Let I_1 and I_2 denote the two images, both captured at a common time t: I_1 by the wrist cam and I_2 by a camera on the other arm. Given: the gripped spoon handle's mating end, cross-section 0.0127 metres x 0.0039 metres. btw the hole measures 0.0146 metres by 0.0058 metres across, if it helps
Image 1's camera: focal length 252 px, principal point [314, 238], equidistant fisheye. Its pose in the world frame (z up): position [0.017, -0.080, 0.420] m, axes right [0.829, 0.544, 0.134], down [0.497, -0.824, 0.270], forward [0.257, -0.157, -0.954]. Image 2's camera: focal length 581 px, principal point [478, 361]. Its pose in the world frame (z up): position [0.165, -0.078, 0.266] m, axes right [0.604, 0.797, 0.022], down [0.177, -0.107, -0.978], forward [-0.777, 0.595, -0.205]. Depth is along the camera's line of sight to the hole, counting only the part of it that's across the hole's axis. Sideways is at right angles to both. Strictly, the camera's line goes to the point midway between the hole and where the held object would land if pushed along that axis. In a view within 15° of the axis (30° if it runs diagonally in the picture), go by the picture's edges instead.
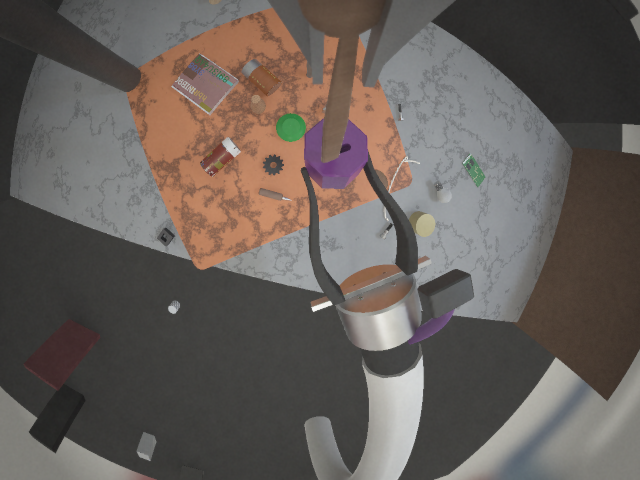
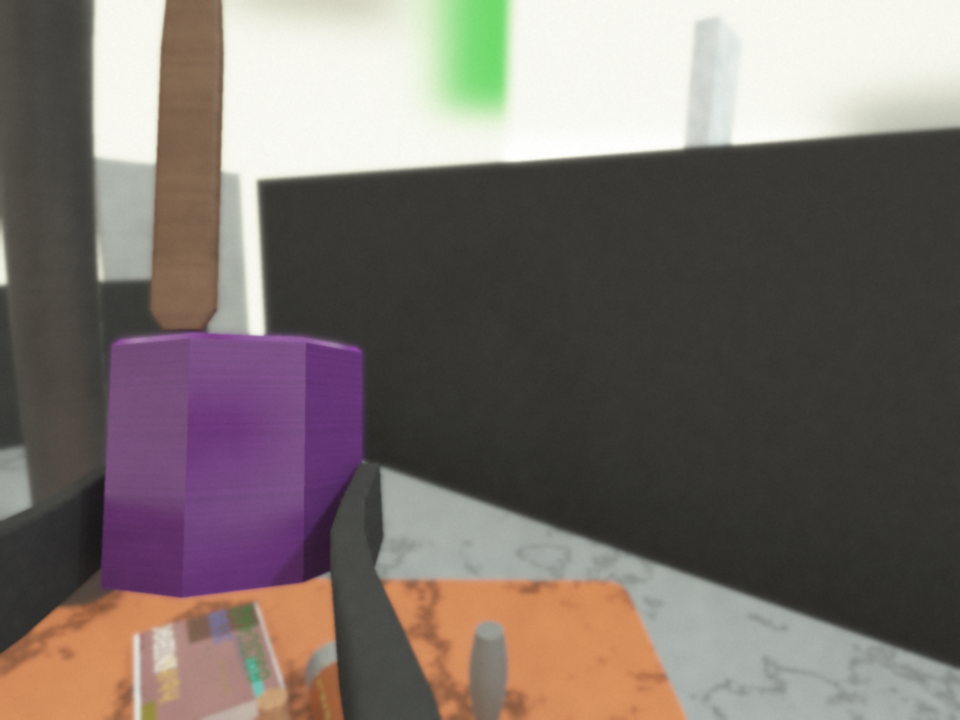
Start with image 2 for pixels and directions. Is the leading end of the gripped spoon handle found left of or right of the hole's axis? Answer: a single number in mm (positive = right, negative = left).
-12.2
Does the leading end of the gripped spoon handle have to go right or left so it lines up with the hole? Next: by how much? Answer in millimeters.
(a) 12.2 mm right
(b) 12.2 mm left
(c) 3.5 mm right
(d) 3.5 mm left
a
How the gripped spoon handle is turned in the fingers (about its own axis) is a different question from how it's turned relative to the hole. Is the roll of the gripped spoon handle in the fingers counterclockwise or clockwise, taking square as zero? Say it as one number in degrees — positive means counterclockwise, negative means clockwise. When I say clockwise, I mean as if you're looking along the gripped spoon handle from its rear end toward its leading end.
+24
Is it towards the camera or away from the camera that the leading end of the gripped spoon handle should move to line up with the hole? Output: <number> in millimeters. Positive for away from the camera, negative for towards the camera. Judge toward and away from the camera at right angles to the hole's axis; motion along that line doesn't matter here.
+0.5
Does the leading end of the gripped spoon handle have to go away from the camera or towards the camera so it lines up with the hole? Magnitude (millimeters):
0.5 mm away
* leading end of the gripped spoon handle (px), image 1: [329, 159]
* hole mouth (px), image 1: [341, 149]
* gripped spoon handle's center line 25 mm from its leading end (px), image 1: [331, 146]
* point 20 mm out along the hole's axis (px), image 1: [344, 138]
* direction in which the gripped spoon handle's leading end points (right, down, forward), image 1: [0.01, 0.00, 1.00]
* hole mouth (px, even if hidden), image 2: [250, 346]
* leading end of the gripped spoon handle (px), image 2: [183, 330]
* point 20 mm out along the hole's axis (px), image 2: [252, 251]
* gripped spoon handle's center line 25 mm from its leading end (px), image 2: [187, 206]
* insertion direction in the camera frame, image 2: [0.02, 0.99, -0.10]
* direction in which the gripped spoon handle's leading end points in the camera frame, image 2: [0.02, 0.99, -0.10]
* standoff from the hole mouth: 2.8 mm
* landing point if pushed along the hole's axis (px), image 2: [183, 344]
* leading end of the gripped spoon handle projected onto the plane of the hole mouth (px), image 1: [329, 160]
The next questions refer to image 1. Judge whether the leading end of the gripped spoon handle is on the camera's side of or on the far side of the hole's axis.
camera's side
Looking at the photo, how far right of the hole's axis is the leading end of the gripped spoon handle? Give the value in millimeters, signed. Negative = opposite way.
-6.2
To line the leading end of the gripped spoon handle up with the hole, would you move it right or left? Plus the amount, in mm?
6.2 mm right
